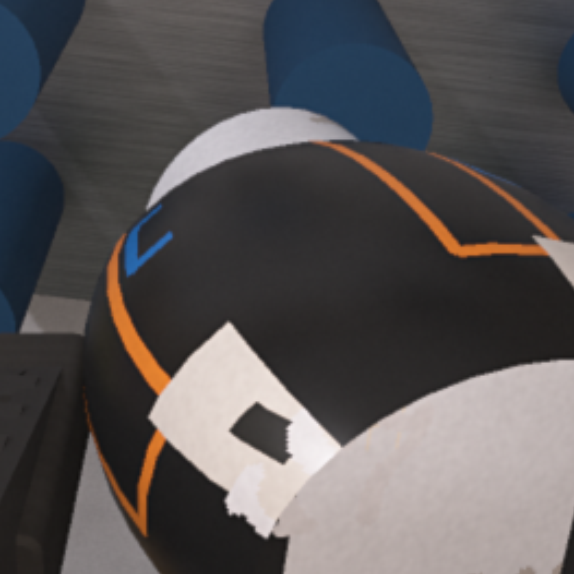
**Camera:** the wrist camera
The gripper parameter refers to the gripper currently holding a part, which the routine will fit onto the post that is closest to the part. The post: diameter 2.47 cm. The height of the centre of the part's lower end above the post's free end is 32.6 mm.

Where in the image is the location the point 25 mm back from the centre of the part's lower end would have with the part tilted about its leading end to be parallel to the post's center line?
(272, 332)
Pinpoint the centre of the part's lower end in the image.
(265, 228)
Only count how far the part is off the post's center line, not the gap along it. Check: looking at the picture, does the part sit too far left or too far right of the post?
Too far left
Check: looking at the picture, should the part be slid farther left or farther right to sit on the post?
Farther right
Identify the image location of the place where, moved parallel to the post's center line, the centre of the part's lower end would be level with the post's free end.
(258, 137)
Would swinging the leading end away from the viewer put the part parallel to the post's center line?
Yes
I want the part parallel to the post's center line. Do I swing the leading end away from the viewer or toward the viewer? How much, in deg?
4.5° away
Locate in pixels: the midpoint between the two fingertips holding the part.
(386, 379)
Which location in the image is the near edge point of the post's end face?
(339, 44)
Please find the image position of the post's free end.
(352, 120)
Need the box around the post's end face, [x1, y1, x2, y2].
[272, 43, 432, 195]
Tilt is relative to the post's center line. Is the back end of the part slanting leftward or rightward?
It slants rightward.
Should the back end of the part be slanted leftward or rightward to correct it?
It should be slanted leftward.
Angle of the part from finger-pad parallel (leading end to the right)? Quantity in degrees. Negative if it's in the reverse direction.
-18.3
